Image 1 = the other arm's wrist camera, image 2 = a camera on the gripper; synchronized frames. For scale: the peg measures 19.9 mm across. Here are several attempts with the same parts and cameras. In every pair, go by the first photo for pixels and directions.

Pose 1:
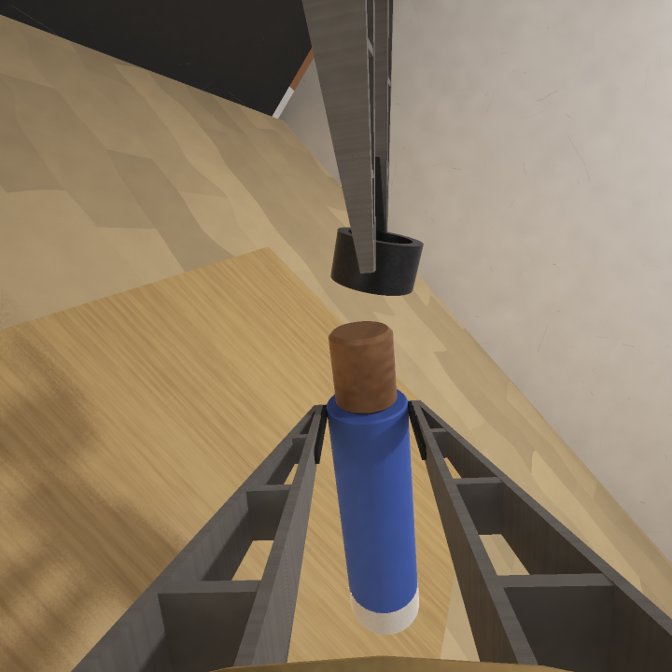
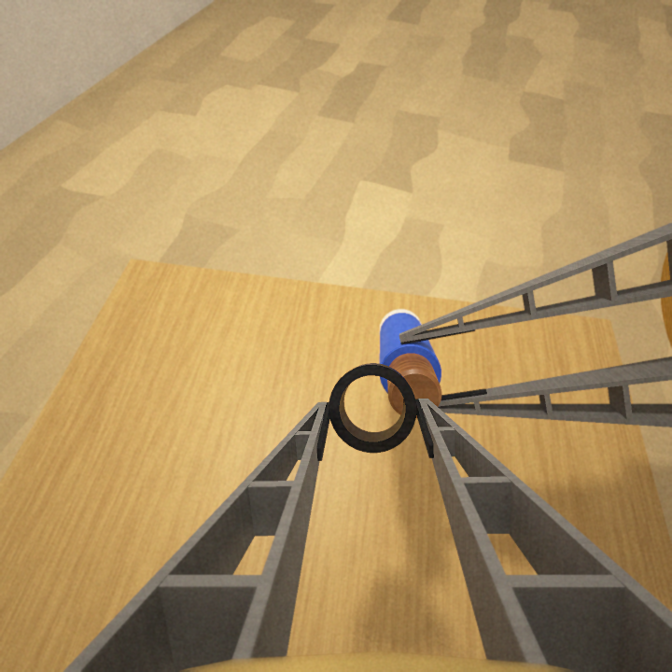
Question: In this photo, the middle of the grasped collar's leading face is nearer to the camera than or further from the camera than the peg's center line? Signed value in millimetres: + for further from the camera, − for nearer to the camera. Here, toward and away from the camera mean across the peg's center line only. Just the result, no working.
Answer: 14.5
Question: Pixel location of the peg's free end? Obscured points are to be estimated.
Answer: [360, 329]

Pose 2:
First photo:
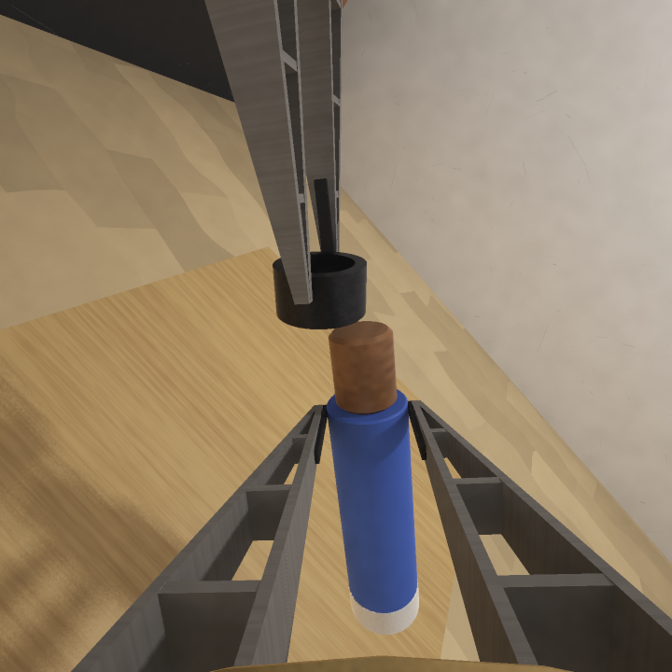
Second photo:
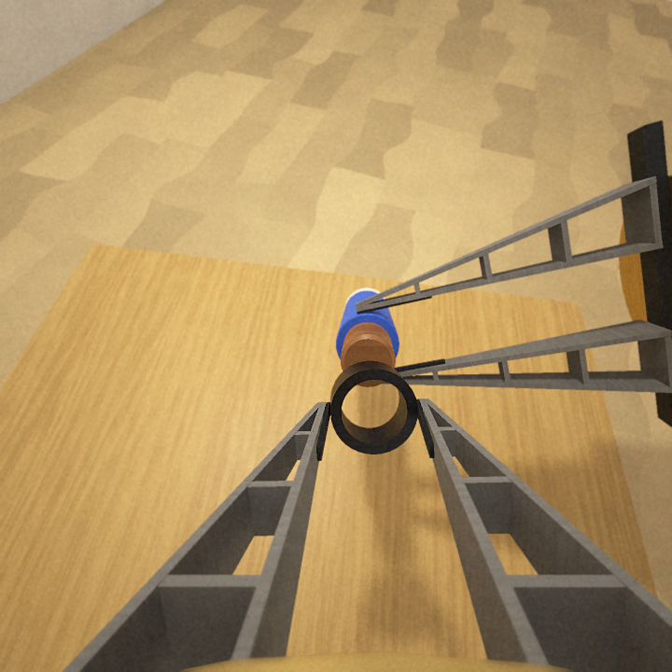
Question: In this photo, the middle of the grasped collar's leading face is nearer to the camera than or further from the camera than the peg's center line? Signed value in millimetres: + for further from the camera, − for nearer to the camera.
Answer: 2.8
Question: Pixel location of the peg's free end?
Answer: [360, 329]

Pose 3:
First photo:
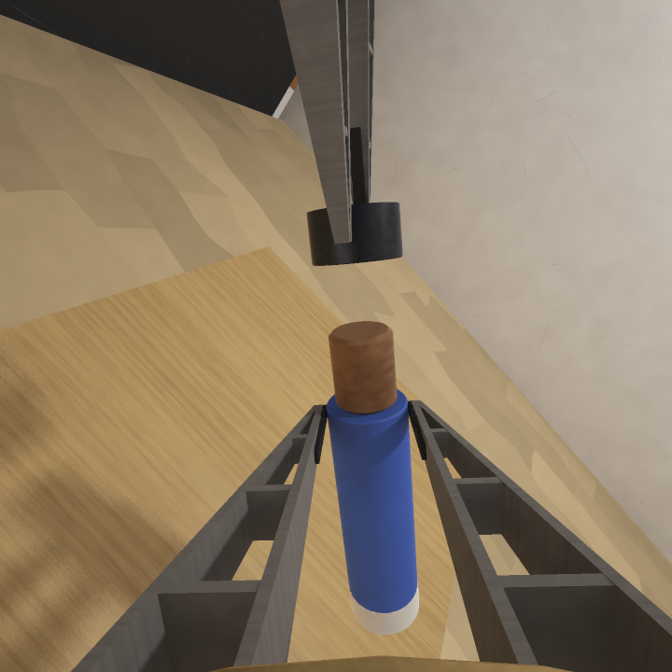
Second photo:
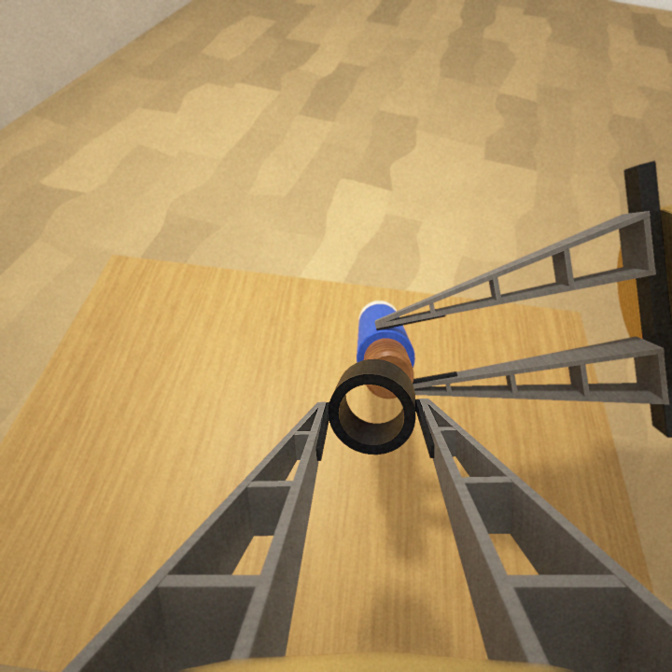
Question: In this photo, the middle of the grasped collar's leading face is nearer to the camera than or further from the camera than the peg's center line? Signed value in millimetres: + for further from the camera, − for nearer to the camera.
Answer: 5.8
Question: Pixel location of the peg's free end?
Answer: [360, 329]
